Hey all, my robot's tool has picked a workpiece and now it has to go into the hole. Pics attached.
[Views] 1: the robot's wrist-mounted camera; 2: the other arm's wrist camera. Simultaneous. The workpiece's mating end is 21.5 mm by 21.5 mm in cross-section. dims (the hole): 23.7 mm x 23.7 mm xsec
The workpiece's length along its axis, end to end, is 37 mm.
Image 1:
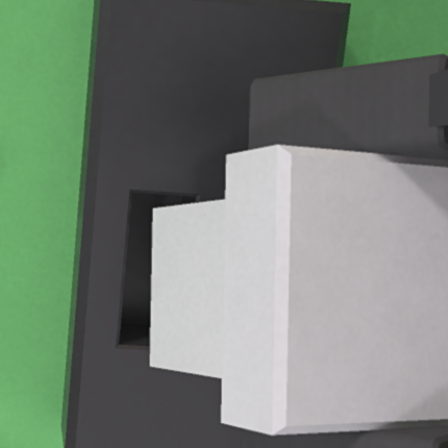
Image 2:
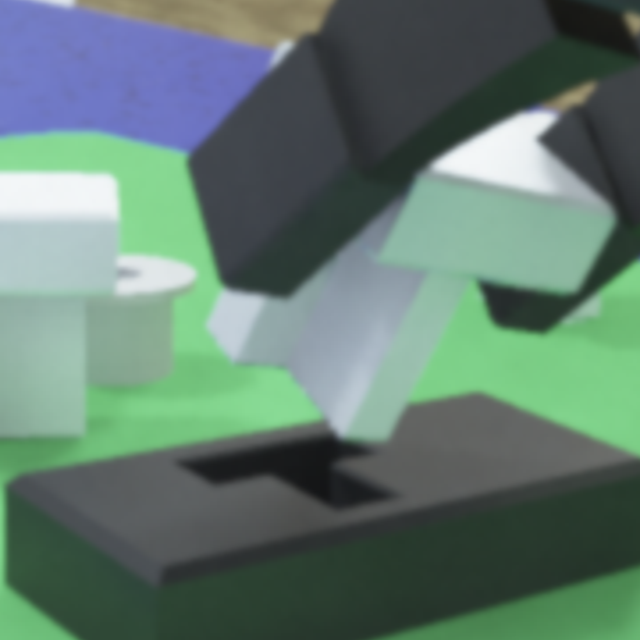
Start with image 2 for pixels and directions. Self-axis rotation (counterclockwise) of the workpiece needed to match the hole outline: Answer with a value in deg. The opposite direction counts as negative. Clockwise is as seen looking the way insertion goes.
0
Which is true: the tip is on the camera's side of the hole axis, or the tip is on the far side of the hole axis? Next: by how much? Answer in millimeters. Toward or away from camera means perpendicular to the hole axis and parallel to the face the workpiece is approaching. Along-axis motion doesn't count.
Far side, 0.3 mm
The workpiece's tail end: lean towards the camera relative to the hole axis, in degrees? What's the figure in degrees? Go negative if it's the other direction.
9
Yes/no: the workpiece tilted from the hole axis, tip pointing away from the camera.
Yes
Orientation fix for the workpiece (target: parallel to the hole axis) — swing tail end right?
No
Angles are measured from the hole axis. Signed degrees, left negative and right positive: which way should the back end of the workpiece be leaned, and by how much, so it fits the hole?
-23°
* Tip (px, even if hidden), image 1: (214, 288)
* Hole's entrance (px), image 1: (203, 275)
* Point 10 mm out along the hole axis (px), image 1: (215, 291)
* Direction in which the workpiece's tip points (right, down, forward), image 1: [-0.41, -0.01, 0.91]
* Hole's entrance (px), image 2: (311, 473)
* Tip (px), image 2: (316, 392)
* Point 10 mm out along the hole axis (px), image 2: (314, 393)
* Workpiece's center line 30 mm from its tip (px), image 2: (425, 176)
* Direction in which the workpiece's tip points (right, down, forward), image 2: [-0.44, 0.84, 0.32]
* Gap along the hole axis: 10.0 mm
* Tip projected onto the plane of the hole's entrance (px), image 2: (313, 472)
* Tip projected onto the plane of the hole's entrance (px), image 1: (202, 272)
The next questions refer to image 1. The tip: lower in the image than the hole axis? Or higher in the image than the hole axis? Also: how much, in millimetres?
Higher, 0.4 mm
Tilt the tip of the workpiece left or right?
Right
